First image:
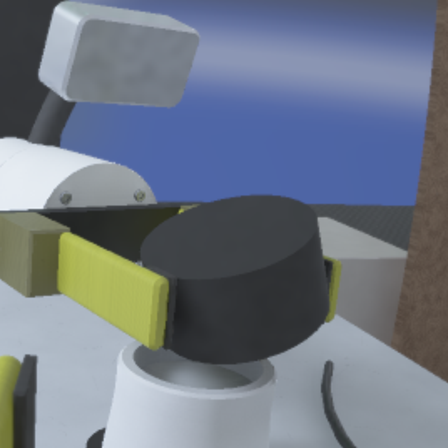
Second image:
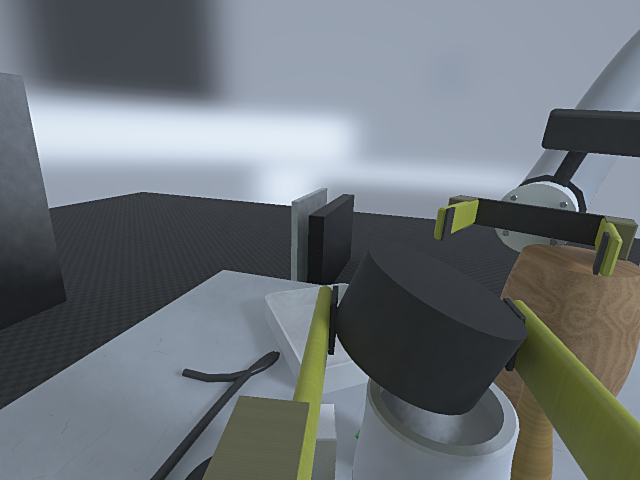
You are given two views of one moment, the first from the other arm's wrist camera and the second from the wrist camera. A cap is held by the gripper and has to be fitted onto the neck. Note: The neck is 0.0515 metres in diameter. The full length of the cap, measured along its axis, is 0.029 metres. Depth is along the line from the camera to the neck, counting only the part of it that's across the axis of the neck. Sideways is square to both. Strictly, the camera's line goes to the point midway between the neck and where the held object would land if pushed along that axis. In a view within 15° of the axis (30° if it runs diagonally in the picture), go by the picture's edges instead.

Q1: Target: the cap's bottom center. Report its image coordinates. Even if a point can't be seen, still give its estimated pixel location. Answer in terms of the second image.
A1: (403, 348)
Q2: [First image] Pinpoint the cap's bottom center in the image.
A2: (244, 314)
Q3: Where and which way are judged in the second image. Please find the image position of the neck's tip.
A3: (438, 395)
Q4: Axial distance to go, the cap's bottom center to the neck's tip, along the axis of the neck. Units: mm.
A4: 16 mm
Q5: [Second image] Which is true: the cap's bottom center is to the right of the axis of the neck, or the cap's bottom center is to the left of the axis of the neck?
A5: left
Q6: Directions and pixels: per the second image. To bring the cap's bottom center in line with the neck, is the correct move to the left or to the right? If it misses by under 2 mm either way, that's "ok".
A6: right
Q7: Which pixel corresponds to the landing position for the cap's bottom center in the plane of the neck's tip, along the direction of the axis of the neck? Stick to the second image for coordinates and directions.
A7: (398, 385)
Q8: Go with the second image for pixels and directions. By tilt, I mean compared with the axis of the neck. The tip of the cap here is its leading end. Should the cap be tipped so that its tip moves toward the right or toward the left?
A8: Its tip should move toward the right.
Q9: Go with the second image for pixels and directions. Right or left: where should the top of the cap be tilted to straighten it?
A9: left
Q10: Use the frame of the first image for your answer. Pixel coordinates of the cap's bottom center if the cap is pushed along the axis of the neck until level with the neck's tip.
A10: (238, 359)
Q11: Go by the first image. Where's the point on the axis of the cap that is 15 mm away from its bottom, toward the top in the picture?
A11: (236, 273)
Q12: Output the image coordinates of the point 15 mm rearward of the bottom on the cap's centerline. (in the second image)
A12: (423, 315)
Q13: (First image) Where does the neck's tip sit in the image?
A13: (198, 361)
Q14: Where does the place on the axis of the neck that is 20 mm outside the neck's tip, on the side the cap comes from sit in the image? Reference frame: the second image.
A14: (446, 347)
